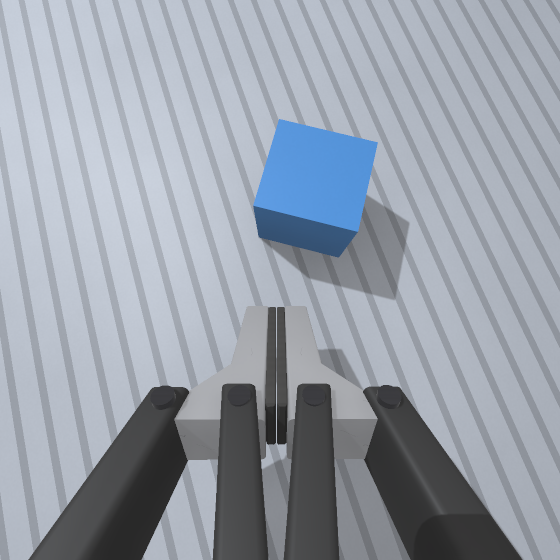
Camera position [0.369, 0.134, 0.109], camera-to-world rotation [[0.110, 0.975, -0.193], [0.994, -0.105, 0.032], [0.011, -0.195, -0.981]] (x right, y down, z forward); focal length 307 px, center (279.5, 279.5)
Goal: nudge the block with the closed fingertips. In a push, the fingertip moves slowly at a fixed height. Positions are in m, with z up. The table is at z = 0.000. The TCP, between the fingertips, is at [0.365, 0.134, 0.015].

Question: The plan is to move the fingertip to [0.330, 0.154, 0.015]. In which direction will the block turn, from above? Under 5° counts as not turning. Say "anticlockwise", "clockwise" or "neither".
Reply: anticlockwise

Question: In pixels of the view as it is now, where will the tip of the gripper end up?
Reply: [325, 212]

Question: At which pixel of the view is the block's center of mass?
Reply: [311, 195]

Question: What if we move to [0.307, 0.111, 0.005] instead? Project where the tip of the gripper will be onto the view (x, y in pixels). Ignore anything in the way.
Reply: [196, 176]
